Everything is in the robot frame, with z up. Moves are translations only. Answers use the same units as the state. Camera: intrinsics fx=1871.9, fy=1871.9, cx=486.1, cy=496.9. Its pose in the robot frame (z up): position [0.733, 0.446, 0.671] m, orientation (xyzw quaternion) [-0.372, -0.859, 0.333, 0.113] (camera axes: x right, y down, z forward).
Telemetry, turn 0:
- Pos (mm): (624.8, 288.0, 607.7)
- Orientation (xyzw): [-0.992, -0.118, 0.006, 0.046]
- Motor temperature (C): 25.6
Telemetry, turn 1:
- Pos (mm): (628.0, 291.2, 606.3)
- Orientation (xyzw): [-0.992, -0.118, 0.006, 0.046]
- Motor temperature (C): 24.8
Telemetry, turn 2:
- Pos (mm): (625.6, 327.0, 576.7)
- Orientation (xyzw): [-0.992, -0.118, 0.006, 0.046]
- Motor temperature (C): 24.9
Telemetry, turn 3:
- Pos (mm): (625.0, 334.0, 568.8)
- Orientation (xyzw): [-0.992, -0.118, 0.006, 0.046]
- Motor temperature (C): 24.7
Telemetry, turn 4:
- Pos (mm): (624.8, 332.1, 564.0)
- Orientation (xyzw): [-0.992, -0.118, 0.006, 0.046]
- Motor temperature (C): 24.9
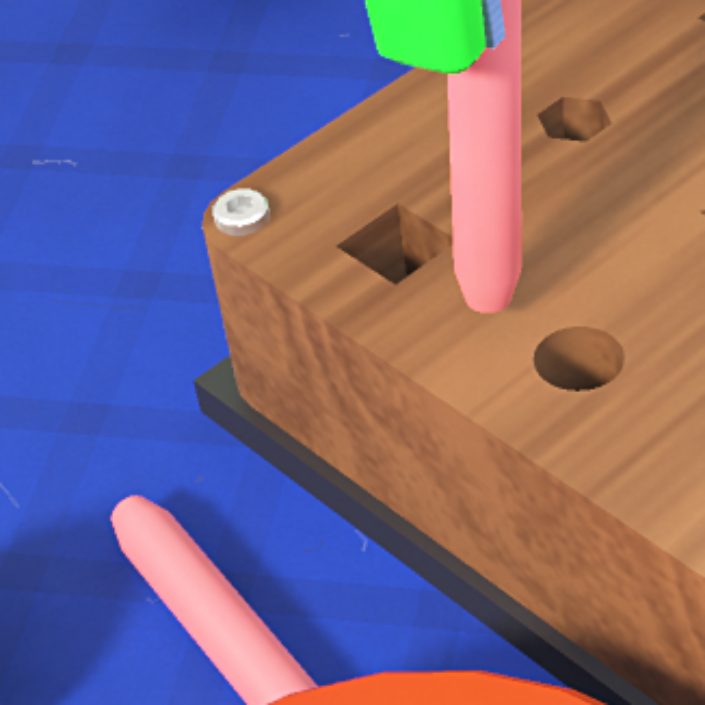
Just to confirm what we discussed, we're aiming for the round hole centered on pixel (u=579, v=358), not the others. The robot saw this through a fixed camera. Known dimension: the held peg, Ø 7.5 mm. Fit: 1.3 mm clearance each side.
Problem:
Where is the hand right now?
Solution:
(624.8, 332.1, 564.0)

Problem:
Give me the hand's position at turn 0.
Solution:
(624.8, 288.0, 607.7)
